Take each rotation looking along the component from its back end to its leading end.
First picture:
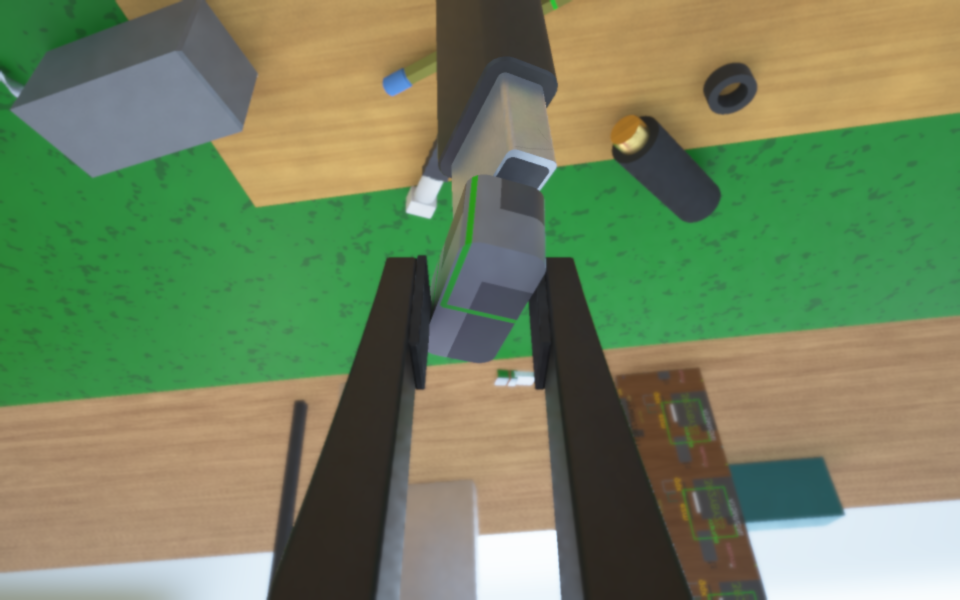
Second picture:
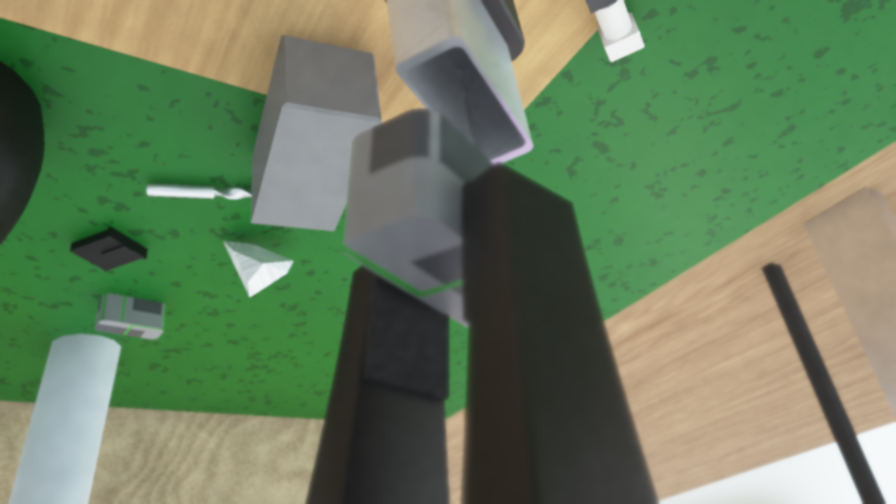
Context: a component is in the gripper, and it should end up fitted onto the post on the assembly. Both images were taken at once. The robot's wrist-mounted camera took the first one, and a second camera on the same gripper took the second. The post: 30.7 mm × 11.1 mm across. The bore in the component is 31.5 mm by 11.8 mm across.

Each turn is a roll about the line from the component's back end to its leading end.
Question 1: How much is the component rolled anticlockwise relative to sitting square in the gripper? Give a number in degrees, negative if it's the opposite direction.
-16.4
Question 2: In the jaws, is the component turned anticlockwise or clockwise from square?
clockwise
